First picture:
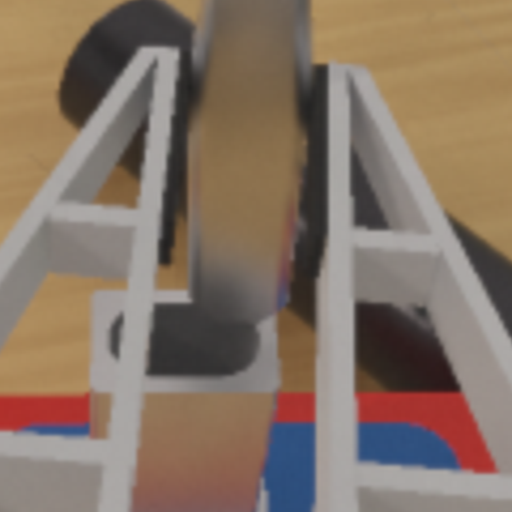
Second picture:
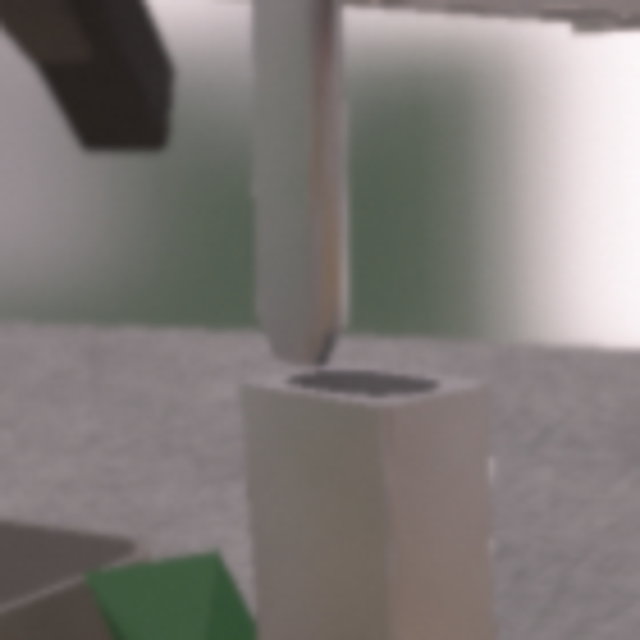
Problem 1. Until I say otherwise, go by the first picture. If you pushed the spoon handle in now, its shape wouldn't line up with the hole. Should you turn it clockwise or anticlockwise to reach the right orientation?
Turn it anticlockwise.
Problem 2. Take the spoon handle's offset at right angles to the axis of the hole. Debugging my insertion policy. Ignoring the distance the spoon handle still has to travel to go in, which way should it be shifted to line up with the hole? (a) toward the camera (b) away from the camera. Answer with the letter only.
a
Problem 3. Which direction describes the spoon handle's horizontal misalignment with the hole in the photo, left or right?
Right
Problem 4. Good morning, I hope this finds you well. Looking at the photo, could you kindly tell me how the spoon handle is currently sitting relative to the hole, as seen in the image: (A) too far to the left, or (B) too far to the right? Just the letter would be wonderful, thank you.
B
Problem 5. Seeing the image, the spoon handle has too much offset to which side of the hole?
The right
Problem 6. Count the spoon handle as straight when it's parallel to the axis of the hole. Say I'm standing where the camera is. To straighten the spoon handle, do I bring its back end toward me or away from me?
Away
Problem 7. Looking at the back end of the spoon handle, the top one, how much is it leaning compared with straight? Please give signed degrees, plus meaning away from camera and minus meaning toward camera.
-2°
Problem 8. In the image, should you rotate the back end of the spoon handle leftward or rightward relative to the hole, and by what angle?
Rightward, 2°
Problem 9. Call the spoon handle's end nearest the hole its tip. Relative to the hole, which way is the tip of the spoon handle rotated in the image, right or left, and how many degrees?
Right, 2 degrees
